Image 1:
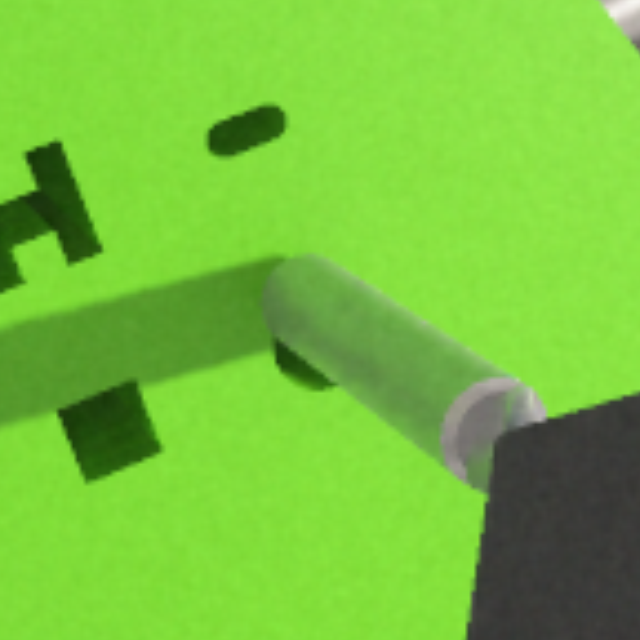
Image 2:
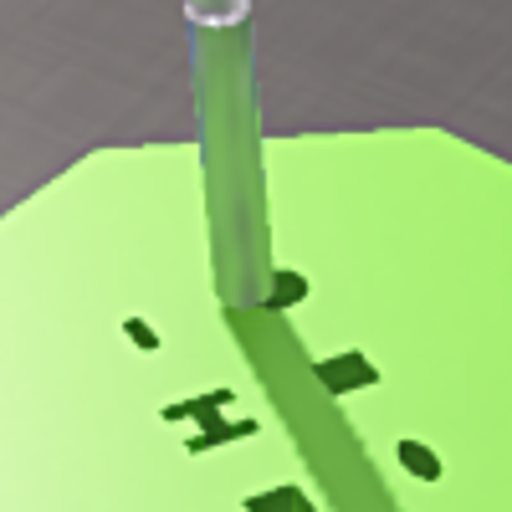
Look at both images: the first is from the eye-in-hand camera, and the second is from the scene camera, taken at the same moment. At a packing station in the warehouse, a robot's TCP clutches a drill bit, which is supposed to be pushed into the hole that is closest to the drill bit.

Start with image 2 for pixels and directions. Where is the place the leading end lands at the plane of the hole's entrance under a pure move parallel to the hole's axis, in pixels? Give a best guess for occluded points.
[245, 300]
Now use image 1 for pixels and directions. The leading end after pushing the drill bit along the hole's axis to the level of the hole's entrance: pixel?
[299, 295]
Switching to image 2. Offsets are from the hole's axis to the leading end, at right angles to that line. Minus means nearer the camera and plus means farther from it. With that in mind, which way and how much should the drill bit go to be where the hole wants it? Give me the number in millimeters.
+2.1 mm
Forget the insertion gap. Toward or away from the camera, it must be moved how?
Away from the camera
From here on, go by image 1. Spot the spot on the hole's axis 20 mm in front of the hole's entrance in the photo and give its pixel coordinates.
[409, 419]
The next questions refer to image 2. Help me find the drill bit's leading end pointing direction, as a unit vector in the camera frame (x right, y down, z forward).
[0.03, 0.64, 0.77]
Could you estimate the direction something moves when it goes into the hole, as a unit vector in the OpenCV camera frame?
[-0.01, 0.65, 0.76]
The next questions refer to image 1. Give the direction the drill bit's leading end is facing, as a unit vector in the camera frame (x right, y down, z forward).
[-0.41, -0.32, 0.85]
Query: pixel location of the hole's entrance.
[320, 342]
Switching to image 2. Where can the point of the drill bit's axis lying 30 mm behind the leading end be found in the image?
[224, 77]
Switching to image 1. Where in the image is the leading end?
[304, 299]
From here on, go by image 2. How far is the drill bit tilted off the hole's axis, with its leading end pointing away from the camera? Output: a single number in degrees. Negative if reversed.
0
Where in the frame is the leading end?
[244, 293]
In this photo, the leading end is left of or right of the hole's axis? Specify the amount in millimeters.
Left, 3.6 mm
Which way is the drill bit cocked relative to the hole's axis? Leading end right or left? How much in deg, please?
Right, 2°
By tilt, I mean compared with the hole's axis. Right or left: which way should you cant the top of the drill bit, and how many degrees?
Right, 2 degrees
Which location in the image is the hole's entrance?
[275, 288]
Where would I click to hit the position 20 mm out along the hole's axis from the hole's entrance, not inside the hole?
[270, 145]
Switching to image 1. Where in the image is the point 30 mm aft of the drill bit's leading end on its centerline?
[443, 397]
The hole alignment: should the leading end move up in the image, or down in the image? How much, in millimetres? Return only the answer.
Down, 3.9 mm
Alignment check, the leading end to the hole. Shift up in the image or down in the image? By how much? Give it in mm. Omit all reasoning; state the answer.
Down, 3.9 mm
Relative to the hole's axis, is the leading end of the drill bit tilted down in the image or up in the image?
Down
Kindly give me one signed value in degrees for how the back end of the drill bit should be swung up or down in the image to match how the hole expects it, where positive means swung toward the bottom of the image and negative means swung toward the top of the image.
+2°
